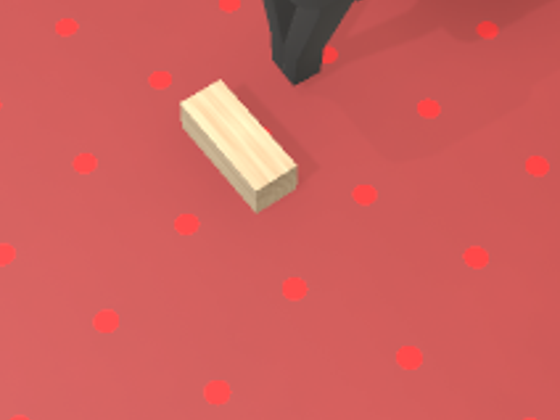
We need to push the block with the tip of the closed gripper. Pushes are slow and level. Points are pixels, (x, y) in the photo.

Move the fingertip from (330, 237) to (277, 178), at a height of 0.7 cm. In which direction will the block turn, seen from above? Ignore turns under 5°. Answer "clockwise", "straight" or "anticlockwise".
straight
